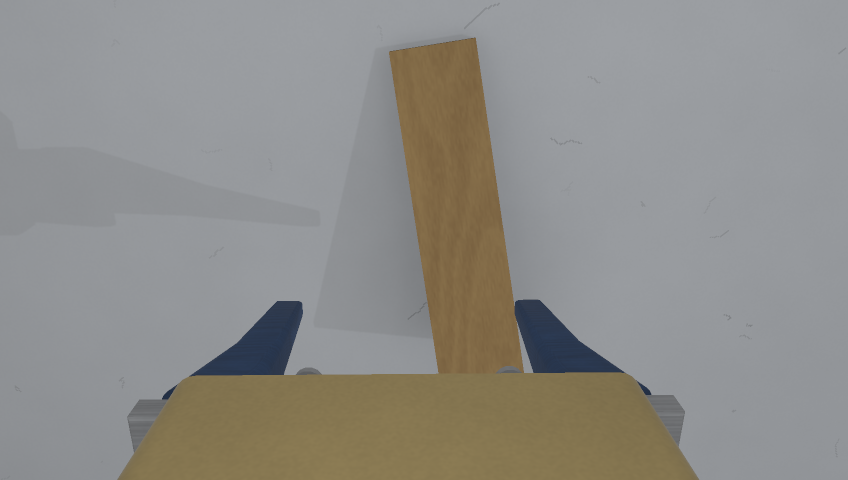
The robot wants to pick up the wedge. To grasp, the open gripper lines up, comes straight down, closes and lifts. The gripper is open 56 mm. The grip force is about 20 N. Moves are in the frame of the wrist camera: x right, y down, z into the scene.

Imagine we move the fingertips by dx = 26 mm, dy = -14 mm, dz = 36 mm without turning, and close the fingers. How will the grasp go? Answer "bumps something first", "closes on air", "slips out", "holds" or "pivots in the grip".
holds
